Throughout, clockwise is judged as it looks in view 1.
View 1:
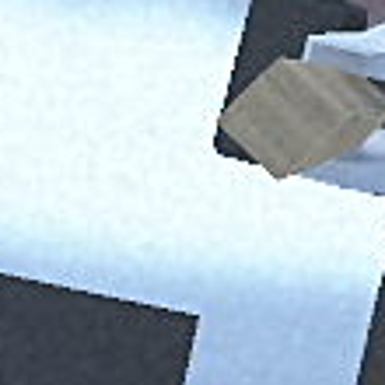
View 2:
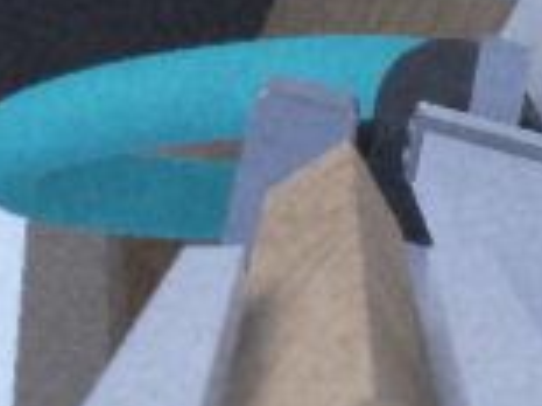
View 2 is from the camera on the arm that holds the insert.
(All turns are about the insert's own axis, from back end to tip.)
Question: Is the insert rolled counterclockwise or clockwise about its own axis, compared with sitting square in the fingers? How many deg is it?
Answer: 31° clockwise

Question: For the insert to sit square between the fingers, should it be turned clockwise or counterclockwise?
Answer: Counterclockwise
